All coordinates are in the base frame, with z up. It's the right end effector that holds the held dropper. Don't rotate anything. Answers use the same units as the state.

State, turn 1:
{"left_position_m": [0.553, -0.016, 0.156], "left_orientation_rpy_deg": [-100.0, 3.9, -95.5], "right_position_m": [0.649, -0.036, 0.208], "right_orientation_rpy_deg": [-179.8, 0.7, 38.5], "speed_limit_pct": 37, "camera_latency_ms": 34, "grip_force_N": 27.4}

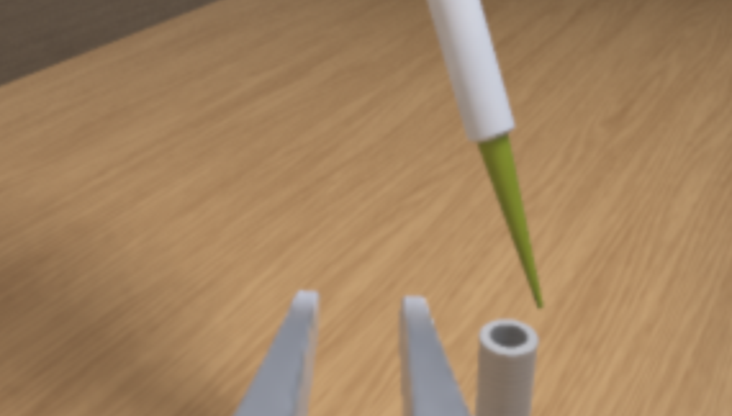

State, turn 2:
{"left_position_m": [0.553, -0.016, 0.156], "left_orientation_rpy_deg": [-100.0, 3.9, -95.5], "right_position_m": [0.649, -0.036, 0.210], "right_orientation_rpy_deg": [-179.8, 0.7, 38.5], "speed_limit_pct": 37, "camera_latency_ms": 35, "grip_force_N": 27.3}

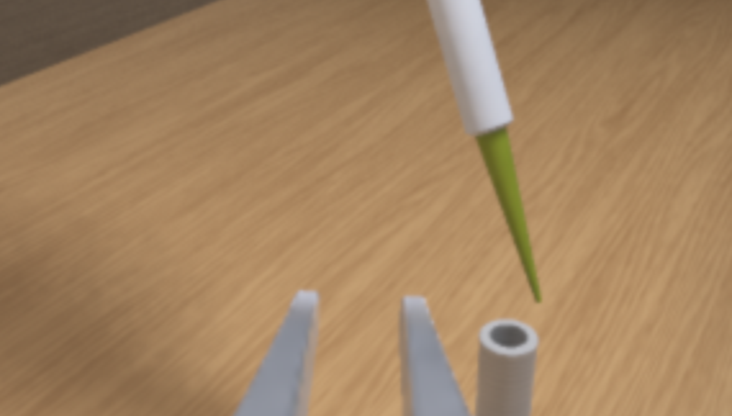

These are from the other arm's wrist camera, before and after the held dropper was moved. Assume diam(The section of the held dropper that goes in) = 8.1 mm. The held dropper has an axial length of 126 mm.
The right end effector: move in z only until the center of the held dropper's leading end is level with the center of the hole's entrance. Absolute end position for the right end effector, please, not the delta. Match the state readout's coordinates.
[0.649, -0.036, 0.205]
